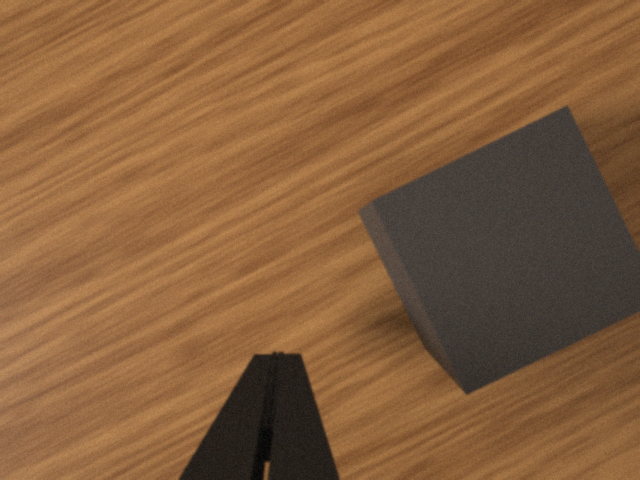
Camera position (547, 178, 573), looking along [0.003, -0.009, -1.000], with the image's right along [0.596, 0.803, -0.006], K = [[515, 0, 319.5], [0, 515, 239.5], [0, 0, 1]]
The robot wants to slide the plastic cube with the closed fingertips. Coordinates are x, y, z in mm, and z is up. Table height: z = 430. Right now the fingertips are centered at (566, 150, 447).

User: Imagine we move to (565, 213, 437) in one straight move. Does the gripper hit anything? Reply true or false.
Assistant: true
